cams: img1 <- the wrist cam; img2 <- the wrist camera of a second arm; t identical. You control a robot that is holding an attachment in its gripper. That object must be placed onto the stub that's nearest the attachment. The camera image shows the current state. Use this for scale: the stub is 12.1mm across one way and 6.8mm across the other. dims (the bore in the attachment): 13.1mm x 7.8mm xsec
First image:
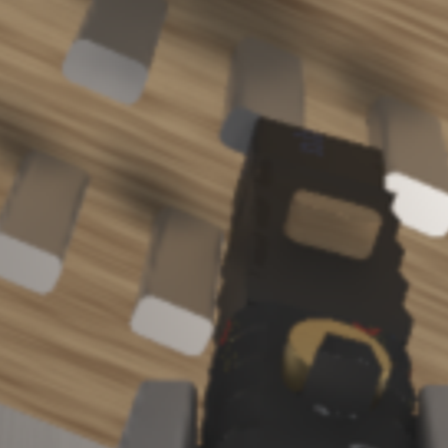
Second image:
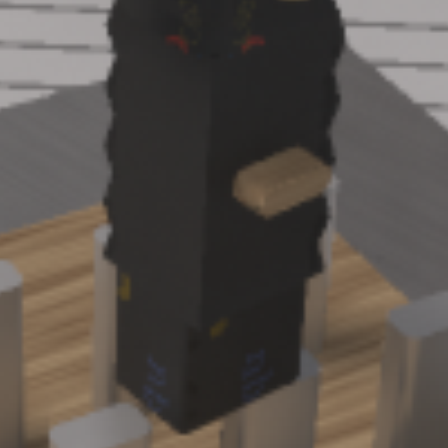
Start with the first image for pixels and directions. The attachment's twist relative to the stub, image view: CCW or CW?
CCW
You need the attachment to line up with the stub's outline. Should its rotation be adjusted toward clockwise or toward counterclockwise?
It should be adjusted toward clockwise.
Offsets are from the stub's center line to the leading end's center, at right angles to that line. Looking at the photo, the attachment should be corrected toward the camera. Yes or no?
Yes
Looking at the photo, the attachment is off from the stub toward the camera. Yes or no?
No
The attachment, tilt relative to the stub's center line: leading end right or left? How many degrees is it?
0°
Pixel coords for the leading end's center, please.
(308, 174)
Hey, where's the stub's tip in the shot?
(262, 139)
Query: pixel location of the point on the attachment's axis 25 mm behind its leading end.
(307, 258)
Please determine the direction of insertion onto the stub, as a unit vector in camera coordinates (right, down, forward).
[0.04, -0.28, 0.96]
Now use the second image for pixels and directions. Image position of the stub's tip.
(273, 369)
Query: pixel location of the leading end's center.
(207, 379)
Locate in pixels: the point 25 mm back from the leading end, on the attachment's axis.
(216, 216)
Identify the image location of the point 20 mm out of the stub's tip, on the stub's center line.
(282, 241)
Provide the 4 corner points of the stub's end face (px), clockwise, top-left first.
(218, 369), (298, 341), (327, 370), (246, 399)
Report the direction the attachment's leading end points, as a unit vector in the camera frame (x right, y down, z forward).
[-0.05, 0.78, 0.62]
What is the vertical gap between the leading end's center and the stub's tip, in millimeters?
0.1
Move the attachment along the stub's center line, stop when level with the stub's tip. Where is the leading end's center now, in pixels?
(207, 380)
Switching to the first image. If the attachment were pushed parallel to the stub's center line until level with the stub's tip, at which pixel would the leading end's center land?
(308, 174)
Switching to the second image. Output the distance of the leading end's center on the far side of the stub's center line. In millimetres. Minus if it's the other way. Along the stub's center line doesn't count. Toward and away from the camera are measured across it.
-2.9
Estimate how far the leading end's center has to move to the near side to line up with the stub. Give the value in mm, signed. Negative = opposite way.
-2.9
